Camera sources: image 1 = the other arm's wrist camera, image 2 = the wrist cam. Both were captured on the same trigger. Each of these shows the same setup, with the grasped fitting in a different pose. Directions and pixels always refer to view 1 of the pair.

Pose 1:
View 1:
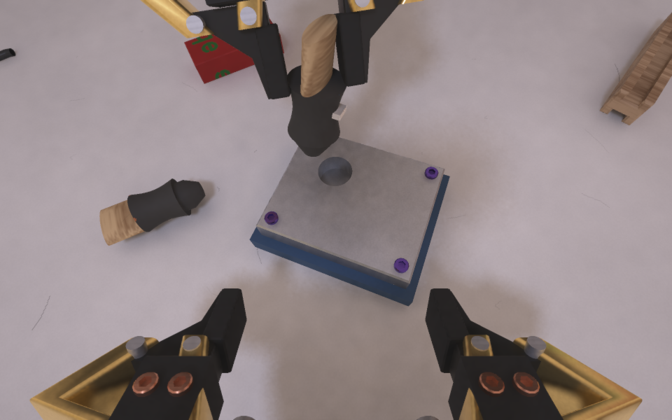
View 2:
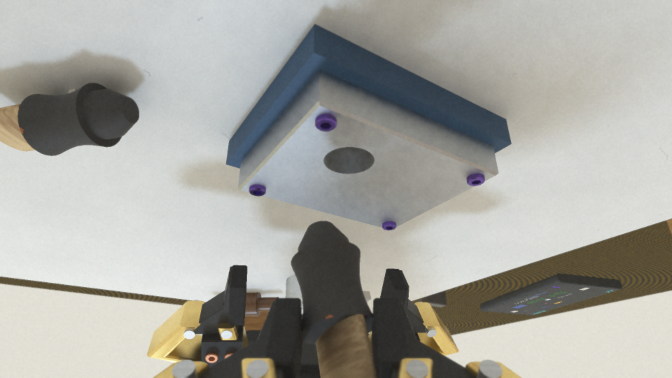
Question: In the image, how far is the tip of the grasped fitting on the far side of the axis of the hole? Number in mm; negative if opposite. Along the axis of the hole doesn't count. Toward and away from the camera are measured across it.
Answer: -3
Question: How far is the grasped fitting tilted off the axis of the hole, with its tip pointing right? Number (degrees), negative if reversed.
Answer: -9
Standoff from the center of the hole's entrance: 23 mm

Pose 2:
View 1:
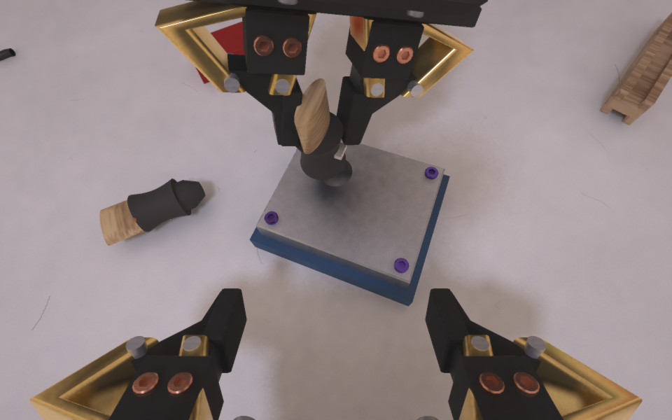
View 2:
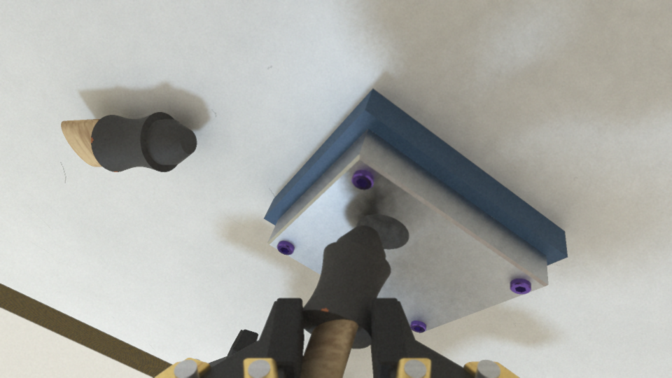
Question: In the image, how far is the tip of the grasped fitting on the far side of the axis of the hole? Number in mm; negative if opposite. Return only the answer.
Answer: 0
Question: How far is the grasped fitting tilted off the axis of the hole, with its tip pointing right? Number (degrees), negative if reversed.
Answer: 3
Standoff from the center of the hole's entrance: 2 mm

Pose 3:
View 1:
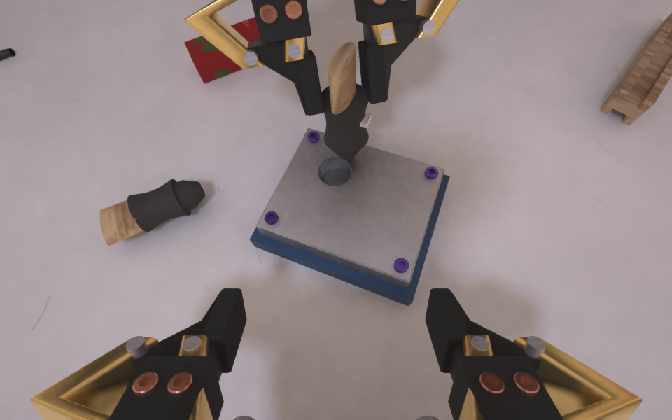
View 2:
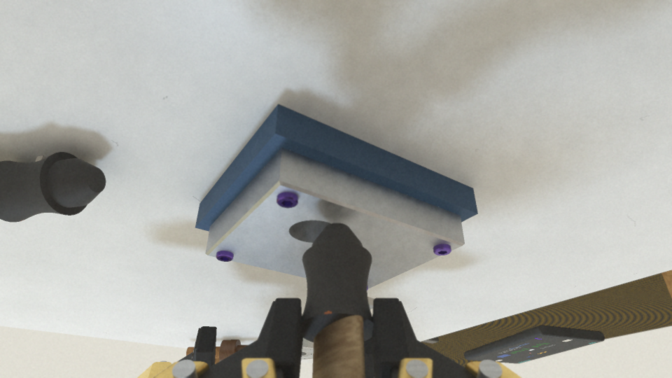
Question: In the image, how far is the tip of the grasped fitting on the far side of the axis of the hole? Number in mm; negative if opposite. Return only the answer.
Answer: 8
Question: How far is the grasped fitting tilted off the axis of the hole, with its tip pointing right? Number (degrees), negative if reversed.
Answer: 1
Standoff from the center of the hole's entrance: 3 mm

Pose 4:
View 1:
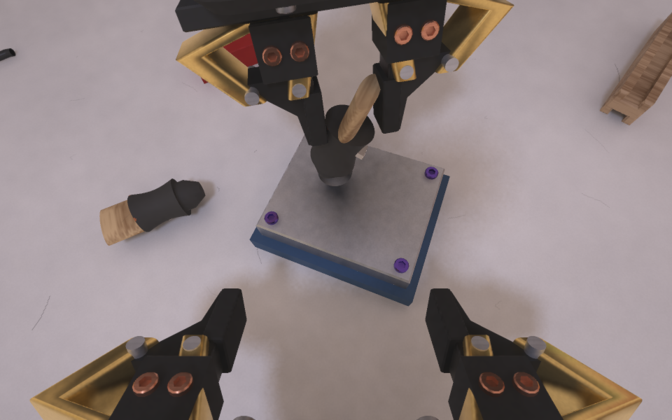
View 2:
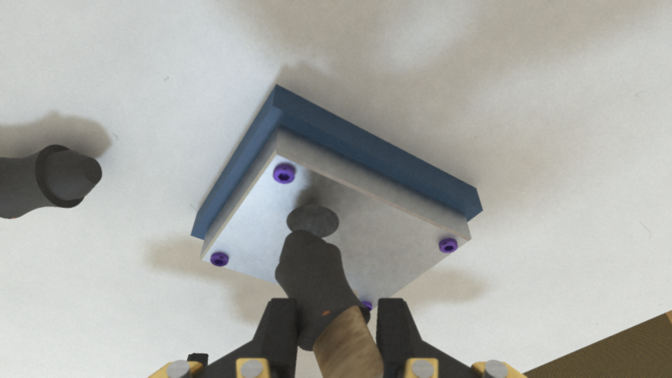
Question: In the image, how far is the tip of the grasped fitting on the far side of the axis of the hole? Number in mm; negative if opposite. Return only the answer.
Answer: -2
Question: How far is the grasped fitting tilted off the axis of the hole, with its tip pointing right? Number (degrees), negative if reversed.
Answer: -21
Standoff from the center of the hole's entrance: 5 mm
